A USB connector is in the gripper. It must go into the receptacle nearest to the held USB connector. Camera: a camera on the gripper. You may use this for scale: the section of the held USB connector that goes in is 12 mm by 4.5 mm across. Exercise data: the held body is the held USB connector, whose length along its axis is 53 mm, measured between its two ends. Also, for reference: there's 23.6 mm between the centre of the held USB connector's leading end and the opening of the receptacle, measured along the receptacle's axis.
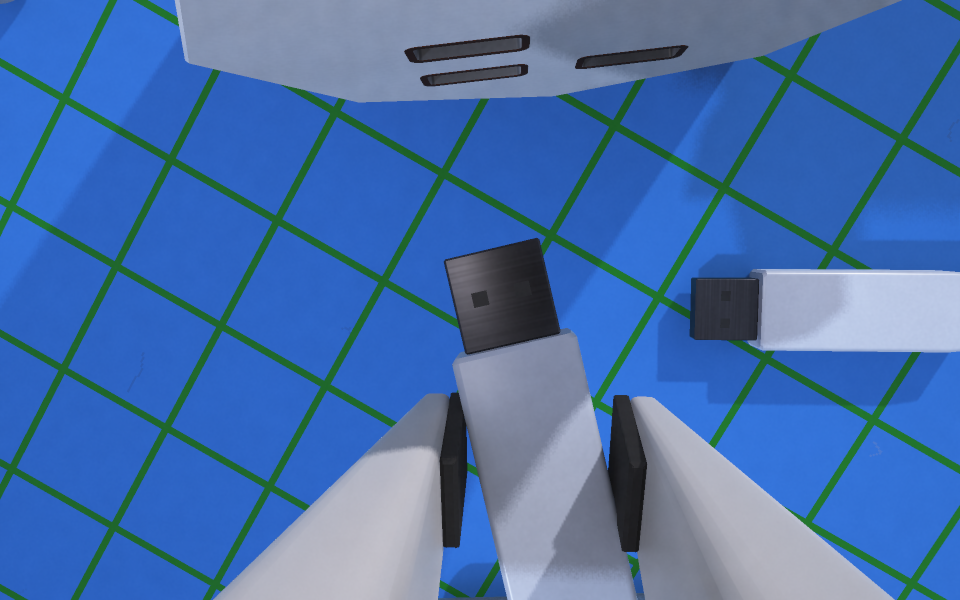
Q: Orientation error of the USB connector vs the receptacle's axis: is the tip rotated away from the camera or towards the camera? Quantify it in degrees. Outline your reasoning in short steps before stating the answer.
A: If it were straight, the USB connector would be seen about 90° from end-on
It's seen about 88° from end-on
Its tail end leans 90 - 88 = 2° towards the camera, so its tip points away from the camera
=> away, 2°

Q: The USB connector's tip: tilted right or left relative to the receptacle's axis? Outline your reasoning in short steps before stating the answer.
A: Tip at (491, 249)
30 mm back along its center line: (545, 482)
If it were straight, that would be at (515, 483)
The difference has a component of 30.0 px right
At about 7.9 px/mm, that's 30.0 / 7.9 = 3.8 mm
Its tail end leans asin(3.8 / 30) = 7° that way, so its tip points left
=> left

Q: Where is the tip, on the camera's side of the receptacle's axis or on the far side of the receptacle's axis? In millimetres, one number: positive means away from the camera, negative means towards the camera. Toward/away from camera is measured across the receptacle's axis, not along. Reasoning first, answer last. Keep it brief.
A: Tip at (491, 249), receptacle at (468, 49)
Gap along the axis ≈ 23.6 mm
Pushed straight in, it lands at (471, 55)
Its miss has a component of 7.0 px away from the camera
Scale that way ≈ 2.21 px/mm
Offset = 7.0 / 2.21 = 3.2 mm
=> 3.2

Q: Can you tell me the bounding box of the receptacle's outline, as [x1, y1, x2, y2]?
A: [411, 36, 521, 60]

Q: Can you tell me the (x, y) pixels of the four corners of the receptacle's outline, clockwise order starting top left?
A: (411, 49), (521, 36), (521, 48), (417, 60)

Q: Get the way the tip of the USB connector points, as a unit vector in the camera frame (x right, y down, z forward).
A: [-0.23, -0.97, -0.03]
